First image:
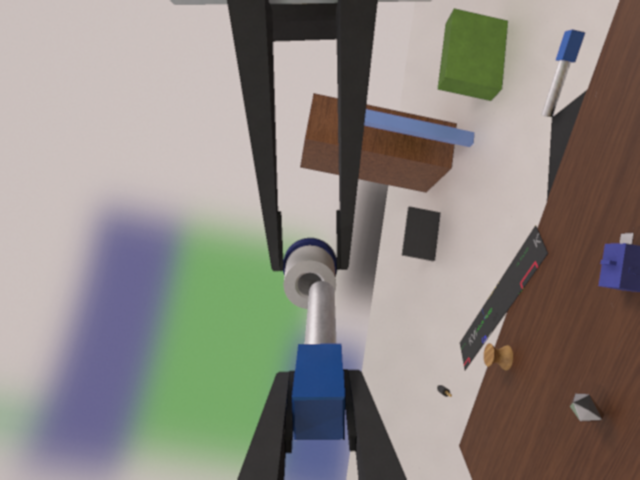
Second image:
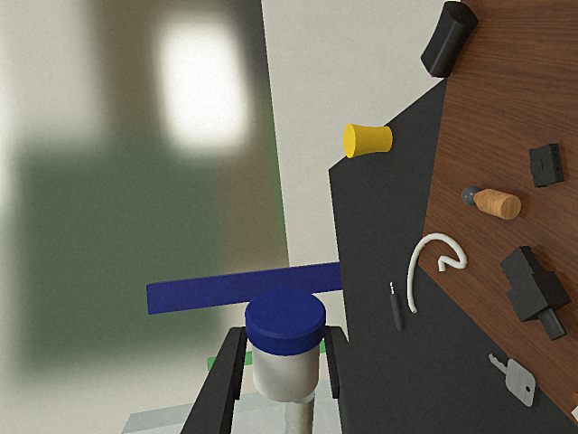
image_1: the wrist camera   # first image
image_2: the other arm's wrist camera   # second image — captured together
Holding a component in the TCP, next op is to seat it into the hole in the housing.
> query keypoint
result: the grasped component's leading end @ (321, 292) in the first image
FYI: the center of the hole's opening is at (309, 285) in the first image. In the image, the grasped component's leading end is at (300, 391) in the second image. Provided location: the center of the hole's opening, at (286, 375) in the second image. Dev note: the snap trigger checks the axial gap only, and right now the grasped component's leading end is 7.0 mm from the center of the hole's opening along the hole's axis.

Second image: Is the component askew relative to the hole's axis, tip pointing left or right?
Right
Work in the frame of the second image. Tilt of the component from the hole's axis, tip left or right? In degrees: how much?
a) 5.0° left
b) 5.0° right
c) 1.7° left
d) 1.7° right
d
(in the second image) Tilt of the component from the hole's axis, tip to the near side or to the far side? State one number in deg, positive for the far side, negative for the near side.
-0.1
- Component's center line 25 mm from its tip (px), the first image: (321, 324)
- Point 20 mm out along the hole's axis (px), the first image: (309, 308)
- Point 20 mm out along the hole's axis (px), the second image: (286, 420)
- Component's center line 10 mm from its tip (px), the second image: (299, 413)
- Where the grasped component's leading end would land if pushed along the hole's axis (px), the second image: (300, 375)
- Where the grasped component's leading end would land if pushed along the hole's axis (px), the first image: (321, 285)
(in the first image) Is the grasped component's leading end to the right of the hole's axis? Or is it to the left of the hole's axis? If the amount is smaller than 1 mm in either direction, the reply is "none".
Right
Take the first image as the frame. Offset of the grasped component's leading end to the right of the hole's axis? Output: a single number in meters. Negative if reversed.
0.0045
